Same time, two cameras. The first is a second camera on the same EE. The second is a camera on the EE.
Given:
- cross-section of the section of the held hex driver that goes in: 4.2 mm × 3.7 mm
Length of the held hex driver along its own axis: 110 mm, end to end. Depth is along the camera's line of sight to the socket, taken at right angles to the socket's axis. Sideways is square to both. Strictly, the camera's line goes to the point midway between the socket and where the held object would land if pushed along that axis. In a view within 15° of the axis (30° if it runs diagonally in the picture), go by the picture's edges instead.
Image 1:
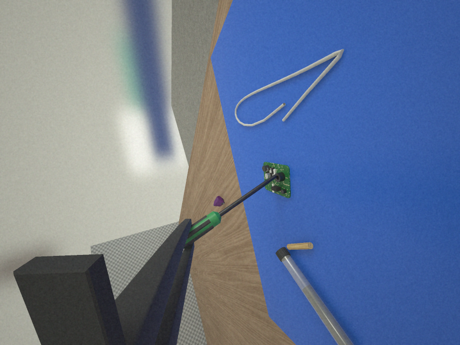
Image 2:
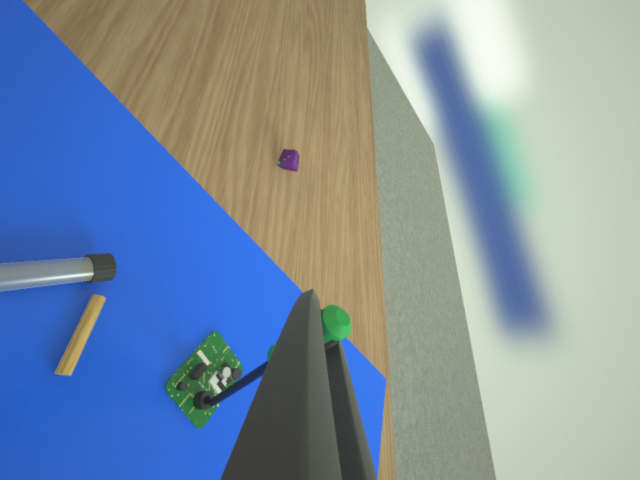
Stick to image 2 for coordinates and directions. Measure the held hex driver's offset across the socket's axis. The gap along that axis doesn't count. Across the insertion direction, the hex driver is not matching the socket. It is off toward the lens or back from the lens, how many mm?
Back from the lens, 2 mm.
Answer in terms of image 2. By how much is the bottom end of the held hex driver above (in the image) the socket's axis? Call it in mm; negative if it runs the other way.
-1
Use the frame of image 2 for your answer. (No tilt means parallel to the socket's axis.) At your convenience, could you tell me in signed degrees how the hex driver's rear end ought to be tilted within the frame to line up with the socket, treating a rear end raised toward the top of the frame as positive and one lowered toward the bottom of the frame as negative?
-13°
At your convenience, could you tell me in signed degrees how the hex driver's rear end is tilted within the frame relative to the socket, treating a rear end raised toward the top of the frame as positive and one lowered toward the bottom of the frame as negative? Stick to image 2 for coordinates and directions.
+13°
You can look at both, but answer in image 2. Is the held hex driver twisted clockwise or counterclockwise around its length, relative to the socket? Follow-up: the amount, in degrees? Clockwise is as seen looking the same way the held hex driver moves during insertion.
Hard to tell from this view: somewhere between 26 degrees clockwise and 9 degrees counterclockwise. A closer look or another angle would help.
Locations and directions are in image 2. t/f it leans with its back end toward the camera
true
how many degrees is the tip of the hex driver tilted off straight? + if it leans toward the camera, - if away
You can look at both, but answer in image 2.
-16°
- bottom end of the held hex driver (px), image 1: [275, 176]
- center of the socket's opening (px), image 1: [277, 177]
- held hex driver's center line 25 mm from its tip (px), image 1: [255, 189]
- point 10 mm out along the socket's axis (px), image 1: [268, 179]
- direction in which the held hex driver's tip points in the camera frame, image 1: [0.81, -0.51, 0.27]
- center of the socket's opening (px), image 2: [207, 400]
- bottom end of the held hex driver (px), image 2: [212, 402]
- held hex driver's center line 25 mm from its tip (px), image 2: [232, 389]
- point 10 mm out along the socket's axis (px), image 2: [219, 399]
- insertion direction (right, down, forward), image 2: [-0.81, 0.27, 0.53]
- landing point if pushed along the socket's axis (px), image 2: [209, 402]
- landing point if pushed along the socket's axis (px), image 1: [277, 175]
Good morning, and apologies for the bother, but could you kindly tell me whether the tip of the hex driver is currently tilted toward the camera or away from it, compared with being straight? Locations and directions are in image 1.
Toward
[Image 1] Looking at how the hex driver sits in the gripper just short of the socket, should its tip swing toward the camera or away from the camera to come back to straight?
Its tip should swing 7° away from the camera.
